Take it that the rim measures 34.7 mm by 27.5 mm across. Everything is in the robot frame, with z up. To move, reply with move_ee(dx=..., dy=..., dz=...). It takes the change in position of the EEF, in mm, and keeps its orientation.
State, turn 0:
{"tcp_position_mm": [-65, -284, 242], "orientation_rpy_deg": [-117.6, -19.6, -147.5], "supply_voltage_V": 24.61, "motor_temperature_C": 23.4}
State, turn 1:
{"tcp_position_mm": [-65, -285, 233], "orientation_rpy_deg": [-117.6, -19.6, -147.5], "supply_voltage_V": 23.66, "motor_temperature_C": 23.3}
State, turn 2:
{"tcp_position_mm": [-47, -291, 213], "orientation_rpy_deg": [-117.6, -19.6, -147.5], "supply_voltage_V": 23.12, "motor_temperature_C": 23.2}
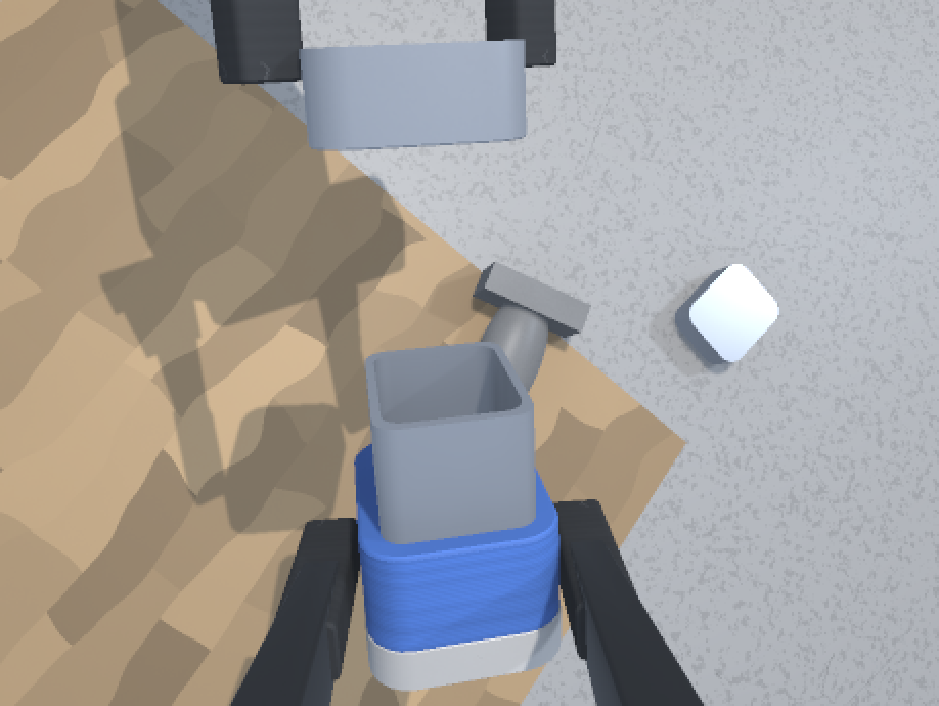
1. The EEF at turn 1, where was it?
[-65, -285, 233]
